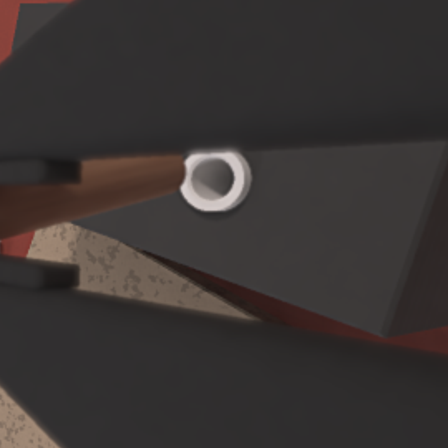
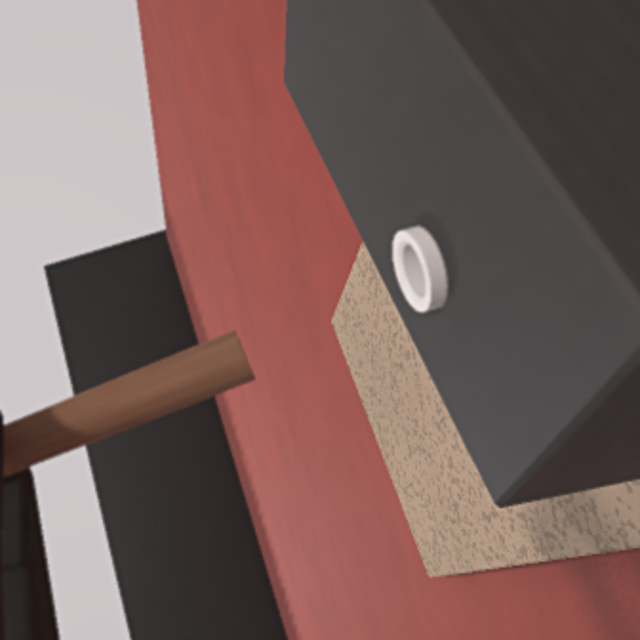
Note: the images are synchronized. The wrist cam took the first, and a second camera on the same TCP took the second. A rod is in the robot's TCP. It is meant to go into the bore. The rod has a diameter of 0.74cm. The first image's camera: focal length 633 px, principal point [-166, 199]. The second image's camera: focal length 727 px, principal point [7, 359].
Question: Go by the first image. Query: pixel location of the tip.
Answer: [162, 170]
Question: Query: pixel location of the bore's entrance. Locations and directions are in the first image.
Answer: [210, 178]
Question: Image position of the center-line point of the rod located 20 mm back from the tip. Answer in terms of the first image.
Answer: [73, 191]
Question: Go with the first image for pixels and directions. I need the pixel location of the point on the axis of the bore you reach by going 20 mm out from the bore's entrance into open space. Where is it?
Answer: [139, 175]
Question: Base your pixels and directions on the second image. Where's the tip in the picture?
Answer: [245, 354]
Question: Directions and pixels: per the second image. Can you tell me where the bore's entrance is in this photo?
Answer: [410, 271]
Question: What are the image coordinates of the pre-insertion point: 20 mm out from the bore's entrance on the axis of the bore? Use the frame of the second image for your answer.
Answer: [265, 310]
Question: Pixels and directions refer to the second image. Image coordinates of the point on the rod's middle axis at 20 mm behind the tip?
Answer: [112, 407]
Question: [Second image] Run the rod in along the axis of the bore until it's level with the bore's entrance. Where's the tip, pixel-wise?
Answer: [436, 304]
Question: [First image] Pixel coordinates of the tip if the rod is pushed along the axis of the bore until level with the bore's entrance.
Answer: [254, 175]
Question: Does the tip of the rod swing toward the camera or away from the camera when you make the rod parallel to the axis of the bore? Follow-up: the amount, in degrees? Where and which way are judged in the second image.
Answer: away, 7°
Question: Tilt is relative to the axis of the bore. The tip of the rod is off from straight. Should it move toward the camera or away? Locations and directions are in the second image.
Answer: away
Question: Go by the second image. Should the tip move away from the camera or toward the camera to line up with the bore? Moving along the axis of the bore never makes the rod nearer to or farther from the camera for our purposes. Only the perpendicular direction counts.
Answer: away
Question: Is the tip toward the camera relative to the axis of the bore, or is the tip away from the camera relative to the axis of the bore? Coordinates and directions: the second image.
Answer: toward
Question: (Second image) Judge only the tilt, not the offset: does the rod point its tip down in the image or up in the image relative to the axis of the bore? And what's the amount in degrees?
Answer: up, 8°
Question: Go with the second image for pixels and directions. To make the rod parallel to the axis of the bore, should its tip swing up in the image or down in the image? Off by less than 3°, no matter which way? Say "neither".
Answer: down
